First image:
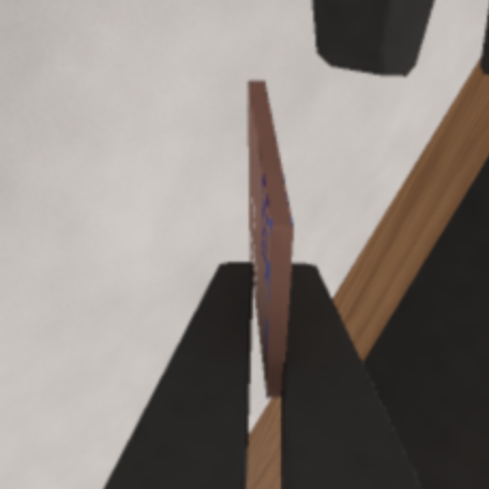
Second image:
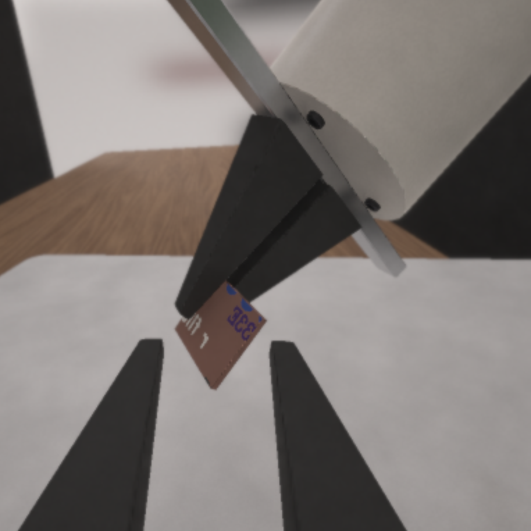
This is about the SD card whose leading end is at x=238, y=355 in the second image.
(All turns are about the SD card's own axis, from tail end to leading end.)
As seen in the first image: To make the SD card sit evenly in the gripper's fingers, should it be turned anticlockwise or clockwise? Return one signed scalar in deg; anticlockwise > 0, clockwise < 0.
-7
